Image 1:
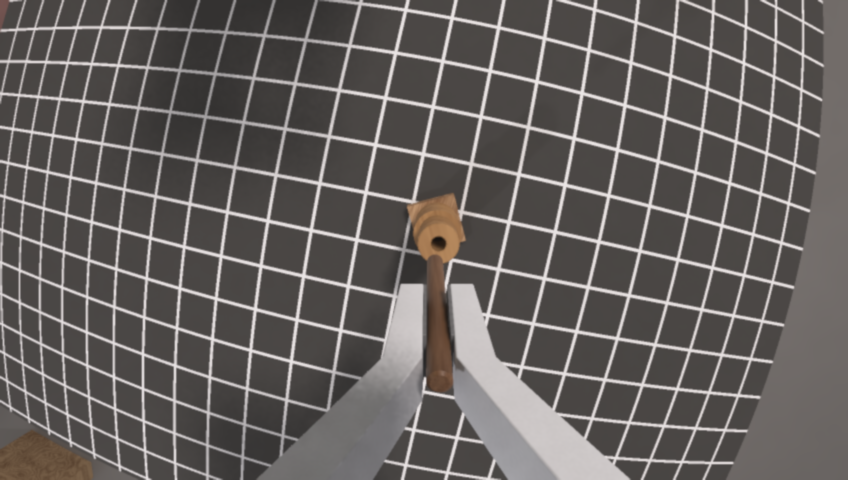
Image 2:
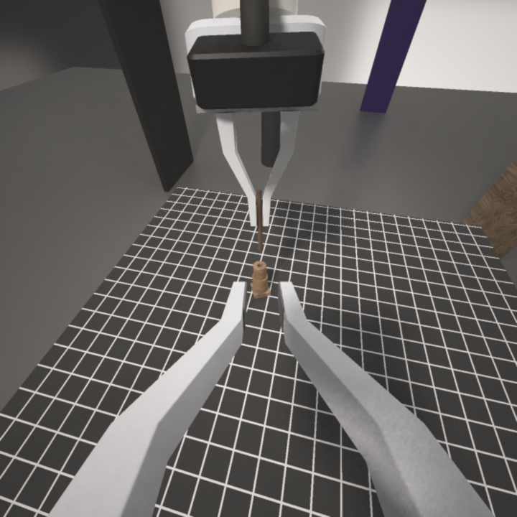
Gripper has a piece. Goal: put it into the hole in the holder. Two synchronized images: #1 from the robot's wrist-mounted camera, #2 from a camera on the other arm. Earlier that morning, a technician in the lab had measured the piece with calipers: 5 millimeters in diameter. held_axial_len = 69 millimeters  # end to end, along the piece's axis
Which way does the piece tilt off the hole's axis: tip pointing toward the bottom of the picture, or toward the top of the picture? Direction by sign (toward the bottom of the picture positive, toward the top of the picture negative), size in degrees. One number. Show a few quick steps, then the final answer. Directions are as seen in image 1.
Tip at (434, 261)
50 mm back along its center line: (437, 335)
If it were straight, that would be at (438, 321)
The difference has a component of 14.8 px toward the bottom of the picture
At about 4.21 px/mm, that's 14.8 / 4.21 = 3.5 mm
Its tail end leans asin(3.5 / 50) = 4° that way, so its tip points toward the top of the picture
Answer: -4
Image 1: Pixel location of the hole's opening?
(438, 244)
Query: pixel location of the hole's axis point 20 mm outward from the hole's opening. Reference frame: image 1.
(439, 258)
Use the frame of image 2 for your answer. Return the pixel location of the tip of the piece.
(260, 250)
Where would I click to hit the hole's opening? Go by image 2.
(259, 265)
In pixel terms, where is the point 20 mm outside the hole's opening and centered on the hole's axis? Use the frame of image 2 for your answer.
(259, 252)
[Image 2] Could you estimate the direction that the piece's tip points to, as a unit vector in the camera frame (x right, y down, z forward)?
[0.03, 0.78, 0.62]
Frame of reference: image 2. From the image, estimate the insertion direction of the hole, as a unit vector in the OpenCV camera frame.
[0.03, 0.74, 0.68]
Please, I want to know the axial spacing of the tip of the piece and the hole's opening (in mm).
22.8 mm
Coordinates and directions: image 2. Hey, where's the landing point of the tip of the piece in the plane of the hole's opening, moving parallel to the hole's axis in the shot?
(261, 264)
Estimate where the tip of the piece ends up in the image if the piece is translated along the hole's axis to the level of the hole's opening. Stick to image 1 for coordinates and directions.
(434, 245)
